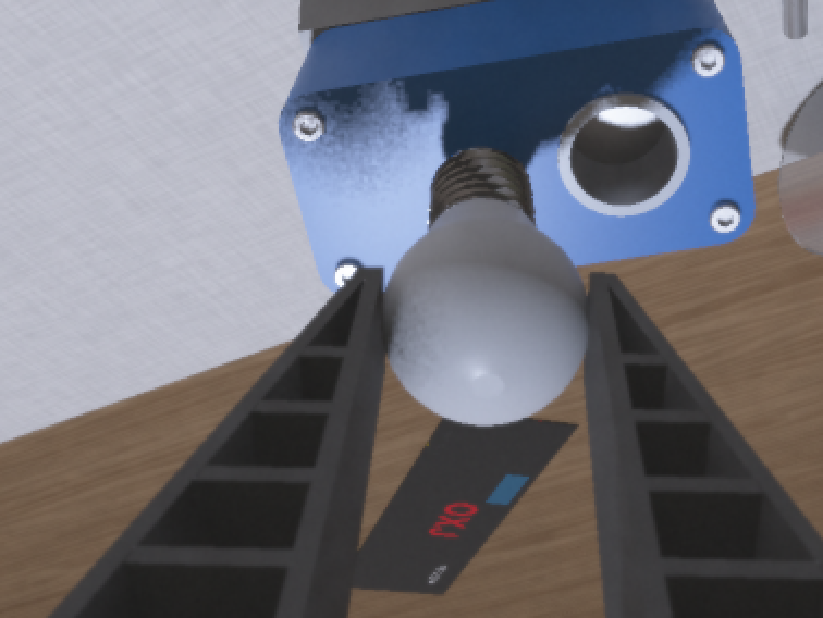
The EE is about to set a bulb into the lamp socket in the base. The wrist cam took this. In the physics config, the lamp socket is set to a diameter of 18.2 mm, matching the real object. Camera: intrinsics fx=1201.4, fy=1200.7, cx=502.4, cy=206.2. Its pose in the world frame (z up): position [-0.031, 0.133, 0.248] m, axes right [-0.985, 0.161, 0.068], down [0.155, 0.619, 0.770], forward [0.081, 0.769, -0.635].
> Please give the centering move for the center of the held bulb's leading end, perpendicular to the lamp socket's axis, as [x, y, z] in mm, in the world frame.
[-24.0, 1.8, 0.8]
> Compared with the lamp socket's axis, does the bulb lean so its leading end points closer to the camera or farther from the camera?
closer
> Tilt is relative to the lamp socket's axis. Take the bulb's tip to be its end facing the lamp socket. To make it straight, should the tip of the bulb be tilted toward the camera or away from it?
The tip should be tilted 4.9° away from the camera.
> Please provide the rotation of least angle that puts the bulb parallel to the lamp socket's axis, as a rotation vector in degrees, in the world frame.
[5, 1, 1]
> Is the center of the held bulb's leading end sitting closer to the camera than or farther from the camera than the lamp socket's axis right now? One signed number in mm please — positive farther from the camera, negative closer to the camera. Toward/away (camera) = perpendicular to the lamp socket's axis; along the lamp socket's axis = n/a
0.0
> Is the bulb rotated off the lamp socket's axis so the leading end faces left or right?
left
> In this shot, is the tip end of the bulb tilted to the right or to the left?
It's tilted to the left.
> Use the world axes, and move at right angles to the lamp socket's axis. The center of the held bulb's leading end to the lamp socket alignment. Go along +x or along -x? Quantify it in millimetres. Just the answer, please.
24.0 mm -x
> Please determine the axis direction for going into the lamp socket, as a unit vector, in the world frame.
[0.00, 0.41, -0.91]
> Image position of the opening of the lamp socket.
[623, 157]
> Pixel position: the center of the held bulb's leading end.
[480, 189]
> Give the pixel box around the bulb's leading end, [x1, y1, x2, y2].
[433, 148, 527, 229]
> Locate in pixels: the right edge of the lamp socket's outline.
[678, 153]
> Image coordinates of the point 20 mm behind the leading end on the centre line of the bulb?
[483, 257]
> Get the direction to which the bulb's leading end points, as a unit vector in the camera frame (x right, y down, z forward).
[-0.03, -0.52, 0.85]
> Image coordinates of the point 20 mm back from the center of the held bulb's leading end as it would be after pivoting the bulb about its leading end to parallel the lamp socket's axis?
[478, 248]
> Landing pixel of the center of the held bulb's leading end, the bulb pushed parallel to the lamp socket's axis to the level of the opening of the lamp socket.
[481, 169]
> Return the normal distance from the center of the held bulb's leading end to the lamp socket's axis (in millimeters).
24.1
